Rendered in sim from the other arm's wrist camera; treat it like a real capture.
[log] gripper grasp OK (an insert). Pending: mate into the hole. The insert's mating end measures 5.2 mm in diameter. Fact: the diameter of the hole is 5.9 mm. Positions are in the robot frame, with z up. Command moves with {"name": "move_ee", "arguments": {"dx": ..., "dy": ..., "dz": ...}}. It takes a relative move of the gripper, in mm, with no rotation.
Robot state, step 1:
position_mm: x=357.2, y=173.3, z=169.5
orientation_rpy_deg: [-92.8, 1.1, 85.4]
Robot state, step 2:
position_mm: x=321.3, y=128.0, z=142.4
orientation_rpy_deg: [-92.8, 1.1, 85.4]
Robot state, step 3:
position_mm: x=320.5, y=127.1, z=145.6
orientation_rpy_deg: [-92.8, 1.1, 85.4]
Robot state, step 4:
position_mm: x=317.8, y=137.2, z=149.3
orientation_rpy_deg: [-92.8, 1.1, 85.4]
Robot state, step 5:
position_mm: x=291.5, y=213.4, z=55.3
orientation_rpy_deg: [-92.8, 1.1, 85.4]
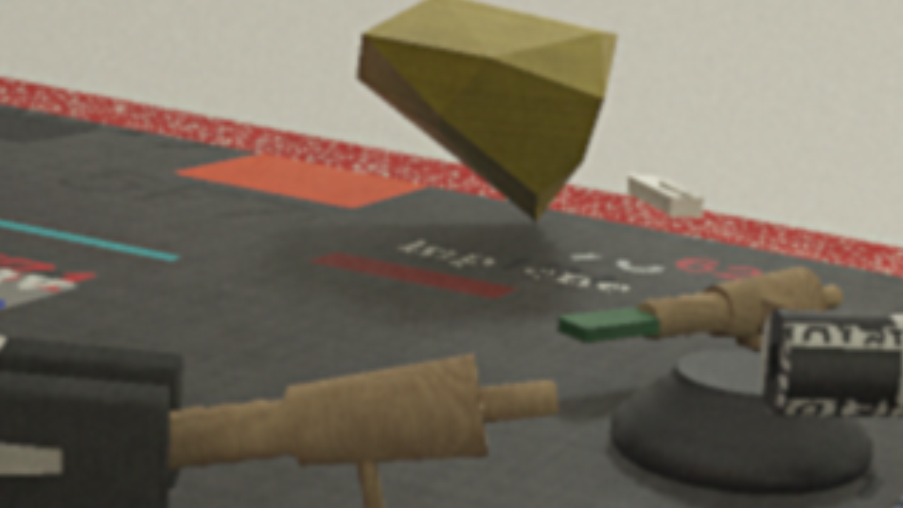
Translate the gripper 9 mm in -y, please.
{"name": "move_ee", "arguments": {"dx": 0.0, "dy": -9.0, "dz": 0.0}}

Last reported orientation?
[-92.8, 1.1, 85.4]
